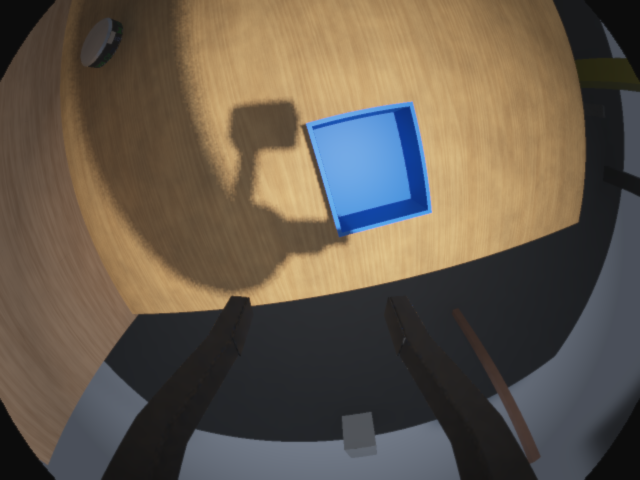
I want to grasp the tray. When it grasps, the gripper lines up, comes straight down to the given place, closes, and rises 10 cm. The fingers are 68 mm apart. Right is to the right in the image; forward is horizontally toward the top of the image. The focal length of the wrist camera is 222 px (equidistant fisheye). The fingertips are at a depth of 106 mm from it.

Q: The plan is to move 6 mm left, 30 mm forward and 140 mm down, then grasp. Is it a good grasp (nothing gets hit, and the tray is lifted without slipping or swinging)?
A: Yes

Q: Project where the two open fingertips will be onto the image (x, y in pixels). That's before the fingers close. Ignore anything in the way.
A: (279, 189) and (345, 189)
